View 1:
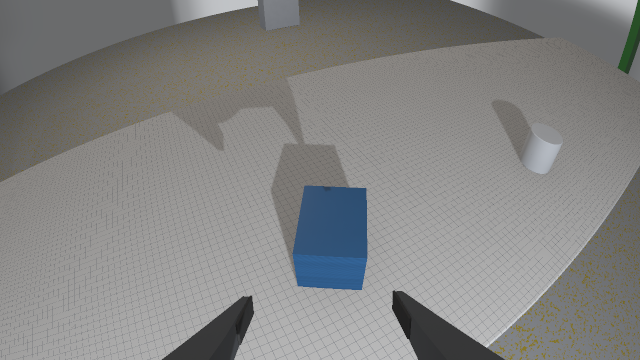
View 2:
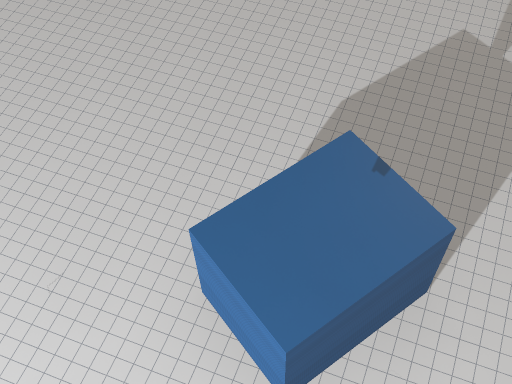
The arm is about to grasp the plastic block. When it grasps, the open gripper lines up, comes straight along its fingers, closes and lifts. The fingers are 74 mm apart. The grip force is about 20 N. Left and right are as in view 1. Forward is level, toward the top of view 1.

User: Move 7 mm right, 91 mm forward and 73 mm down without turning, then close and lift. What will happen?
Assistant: It's held firmly, and lifts cleanly.

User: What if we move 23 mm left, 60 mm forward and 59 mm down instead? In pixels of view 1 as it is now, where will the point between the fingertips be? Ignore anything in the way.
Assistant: [293, 267]

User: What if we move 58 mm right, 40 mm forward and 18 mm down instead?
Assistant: [412, 256]

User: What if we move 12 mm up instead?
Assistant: [322, 294]

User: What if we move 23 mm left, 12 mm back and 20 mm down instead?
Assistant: [283, 336]
